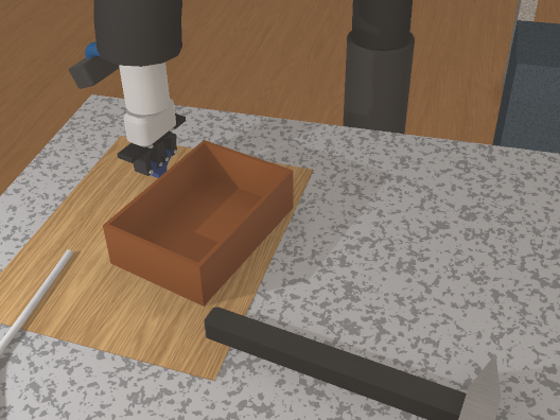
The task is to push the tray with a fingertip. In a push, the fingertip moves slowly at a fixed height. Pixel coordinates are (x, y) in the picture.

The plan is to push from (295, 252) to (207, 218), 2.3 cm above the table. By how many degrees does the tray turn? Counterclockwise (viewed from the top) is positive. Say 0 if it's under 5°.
0
